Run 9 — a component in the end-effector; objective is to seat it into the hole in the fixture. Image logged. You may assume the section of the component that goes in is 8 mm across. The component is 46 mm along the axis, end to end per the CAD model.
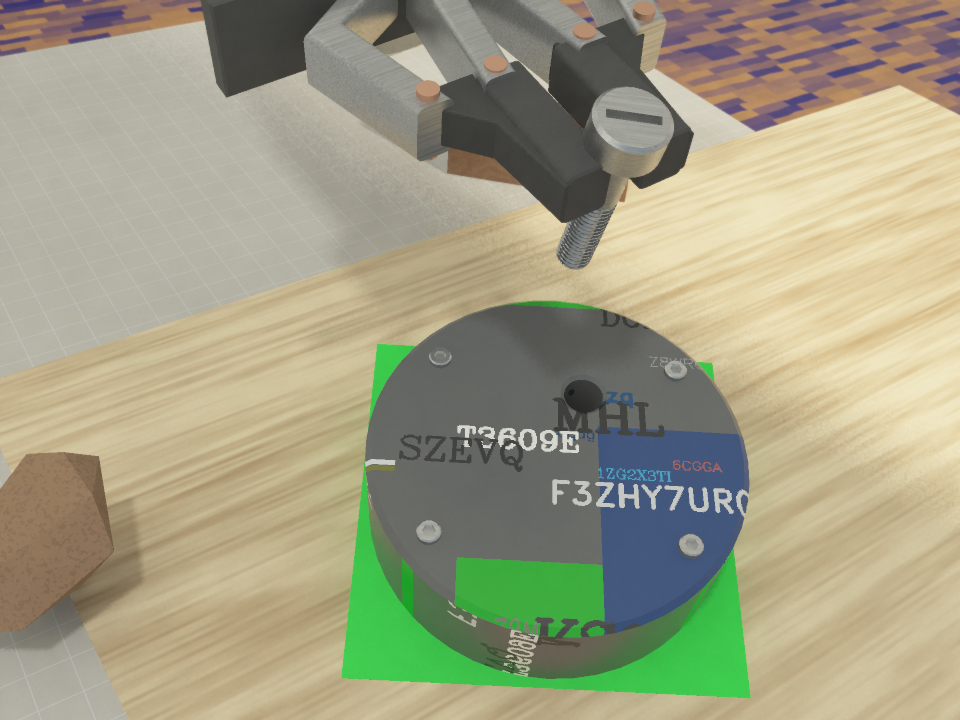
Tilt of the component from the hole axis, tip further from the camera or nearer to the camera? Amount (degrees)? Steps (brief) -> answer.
If it were straight, the component would be seen about 41° from end-on
It's seen about 35° from end-on
Its rear end leans 41 - 35 = 6° nearer to the camera, so its tip points further from the camera
Answer: Further, 6 degrees
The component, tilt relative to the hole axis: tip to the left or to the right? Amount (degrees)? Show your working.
Tip at (573, 254)
30 mm back along its center line: (609, 172)
If it were straight, that would be at (592, 154)
The difference has a component of 20.8 px to the right
At about 5.19 px/mm, that's 20.8 / 5.19 = 4.0 mm
Its rear end leans asin(4.0 / 30) = 8° that way, so its tip points to the left
Answer: Left, 8 degrees
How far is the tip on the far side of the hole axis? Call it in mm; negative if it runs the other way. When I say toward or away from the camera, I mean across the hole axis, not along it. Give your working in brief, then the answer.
Tip at (573, 254), hole at (583, 393)
Gap along the axis ≈ 39.4 mm
Pushed straight in, it lands at (553, 358)
Its miss has a component of 27.8 px further from the camera
Scale that way ≈ 3.35 px/mm
Offset = 27.8 / 3.35 = 8.3 mm
Answer: 8.3
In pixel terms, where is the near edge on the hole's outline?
(580, 409)
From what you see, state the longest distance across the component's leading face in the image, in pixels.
35 px
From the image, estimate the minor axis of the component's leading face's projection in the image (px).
29 px
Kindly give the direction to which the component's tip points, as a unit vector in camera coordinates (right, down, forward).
[-0.16, 0.44, 0.88]
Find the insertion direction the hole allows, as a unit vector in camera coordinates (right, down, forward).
[-0.05, 0.57, 0.82]
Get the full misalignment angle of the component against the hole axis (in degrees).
10 degrees
